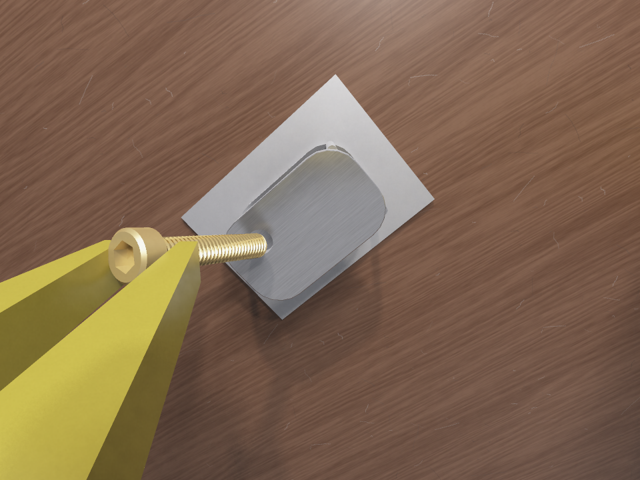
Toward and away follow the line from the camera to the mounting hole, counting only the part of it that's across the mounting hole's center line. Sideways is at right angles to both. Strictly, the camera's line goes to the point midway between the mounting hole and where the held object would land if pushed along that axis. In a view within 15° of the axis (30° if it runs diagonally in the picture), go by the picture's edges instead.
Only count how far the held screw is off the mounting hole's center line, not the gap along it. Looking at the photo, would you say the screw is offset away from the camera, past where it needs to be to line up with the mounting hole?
No
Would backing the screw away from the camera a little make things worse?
No
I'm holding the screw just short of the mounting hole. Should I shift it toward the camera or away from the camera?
I should shift it away from the camera.
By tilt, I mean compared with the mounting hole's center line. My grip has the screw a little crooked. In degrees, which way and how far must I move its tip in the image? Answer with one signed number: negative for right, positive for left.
31°
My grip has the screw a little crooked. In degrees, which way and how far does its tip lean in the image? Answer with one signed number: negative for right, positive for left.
-31°
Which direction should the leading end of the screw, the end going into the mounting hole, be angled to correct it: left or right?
left
